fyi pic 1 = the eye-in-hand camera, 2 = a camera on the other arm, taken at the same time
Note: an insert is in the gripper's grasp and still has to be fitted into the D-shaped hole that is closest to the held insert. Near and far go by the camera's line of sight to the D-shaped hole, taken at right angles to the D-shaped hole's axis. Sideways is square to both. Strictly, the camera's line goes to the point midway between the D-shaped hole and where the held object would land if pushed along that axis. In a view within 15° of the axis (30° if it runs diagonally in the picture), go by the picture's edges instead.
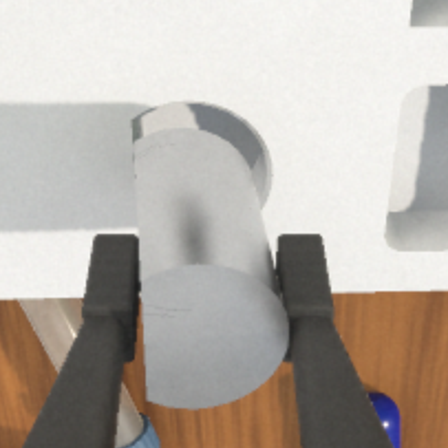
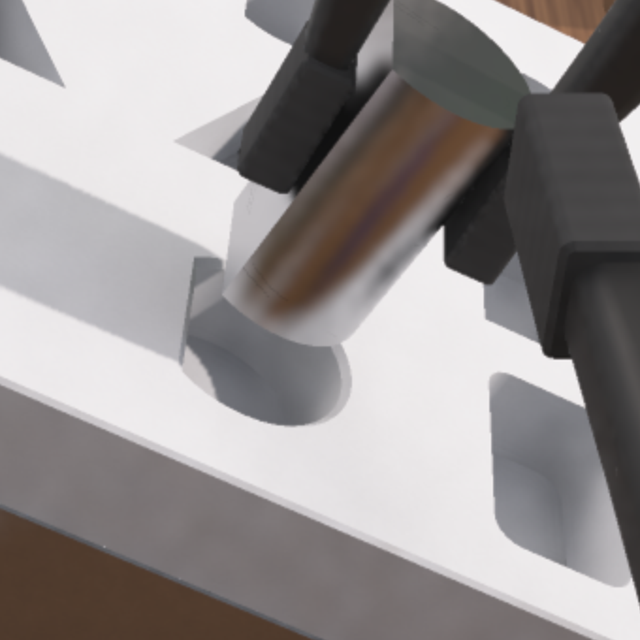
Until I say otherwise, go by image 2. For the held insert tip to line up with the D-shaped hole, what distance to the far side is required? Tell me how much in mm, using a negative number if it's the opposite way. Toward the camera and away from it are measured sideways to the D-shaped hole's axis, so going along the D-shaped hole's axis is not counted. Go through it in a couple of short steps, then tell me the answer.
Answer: Image 2: tip at (276, 271), D-shaped hole at (251, 339)
Image 1: tip at (179, 196), D-shaped hole at (188, 177)
Let g be the gap along the axis, d the offset away from image 2's camera, and s the offset to the right in image 2
s ≈ -2.1 mm
In image 2 it looks 8.9 mm out along the axis: 0.81 g + 0.59 d = 8.9
In image 1 it looks 3.0 mm out along the axis: 0.51 g - 0.82 d + 0.24 s = 3.0
Solving: g = 9.7 mm, d = 1.8 mm
Answer: -1.8
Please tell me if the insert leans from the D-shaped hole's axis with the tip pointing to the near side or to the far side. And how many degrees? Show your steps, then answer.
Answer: If it were straight, the insert would be seen about 56° from end-on
It's seen about 58° from end-on
Its rear end leans 58 - 56 = 2° to the far side, so its tip points to the near side
Answer: 2° to the near side
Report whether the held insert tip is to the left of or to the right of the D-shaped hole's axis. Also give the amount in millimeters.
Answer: 2.1 mm left
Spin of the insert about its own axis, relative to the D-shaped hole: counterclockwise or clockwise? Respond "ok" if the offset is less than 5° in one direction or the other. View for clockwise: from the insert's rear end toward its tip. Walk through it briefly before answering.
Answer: Across its tip, its midline runs from (209, 236) to (341, 306)
Matched to the D-shaped hole, that would run from (209, 237) to (341, 305)
So it's rolled about 1° clockwise
Answer: ok
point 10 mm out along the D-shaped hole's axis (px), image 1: (189, 208)
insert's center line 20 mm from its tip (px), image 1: (187, 264)
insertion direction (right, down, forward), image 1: [-0.02, -0.61, 0.79]
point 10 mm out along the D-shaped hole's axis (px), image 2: (287, 286)
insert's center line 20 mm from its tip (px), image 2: (361, 161)
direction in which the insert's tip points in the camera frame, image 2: [-0.48, 0.69, 0.55]
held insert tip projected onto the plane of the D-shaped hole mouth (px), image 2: (241, 323)
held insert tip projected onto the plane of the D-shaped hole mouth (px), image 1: (179, 166)
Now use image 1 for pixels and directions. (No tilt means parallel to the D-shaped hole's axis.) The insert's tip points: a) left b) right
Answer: a
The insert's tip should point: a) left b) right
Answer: b
